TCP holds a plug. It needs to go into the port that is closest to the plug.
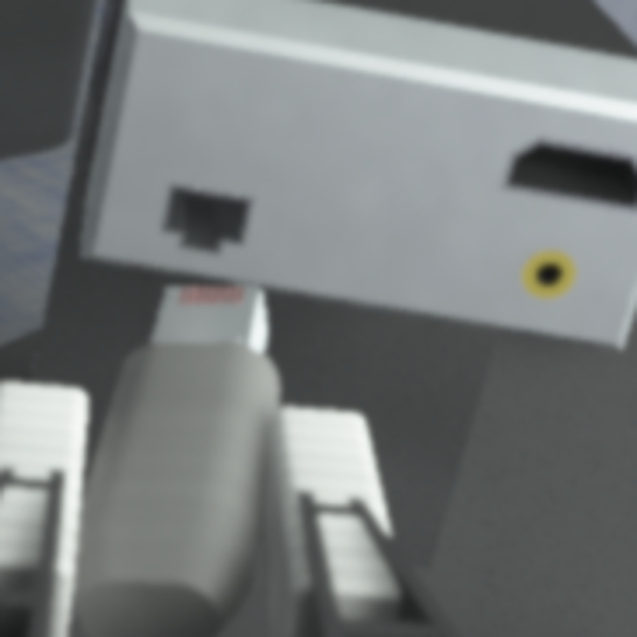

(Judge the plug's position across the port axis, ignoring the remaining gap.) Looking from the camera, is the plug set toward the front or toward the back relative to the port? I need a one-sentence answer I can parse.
It is set toward the front.

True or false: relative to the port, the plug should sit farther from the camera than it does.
True

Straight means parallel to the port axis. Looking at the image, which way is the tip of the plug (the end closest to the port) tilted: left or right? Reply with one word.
right

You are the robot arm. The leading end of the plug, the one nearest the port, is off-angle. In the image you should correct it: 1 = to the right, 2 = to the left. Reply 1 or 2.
2

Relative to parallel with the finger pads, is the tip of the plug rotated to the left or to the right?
right

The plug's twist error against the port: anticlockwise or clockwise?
The twist error is anticlockwise.

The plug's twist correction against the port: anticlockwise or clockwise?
The twist correction is clockwise.

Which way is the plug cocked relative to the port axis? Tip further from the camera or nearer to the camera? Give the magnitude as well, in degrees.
nearer, 4°

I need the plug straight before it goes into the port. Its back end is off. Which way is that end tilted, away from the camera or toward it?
Away from the camera.
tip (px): (217, 308)
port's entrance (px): (207, 215)
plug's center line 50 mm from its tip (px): (149, 611)
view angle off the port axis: 26°
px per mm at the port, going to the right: 6.4
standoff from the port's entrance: 48.2 mm
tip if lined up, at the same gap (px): (219, 383)
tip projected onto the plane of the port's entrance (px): (205, 152)
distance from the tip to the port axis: 10.5 mm
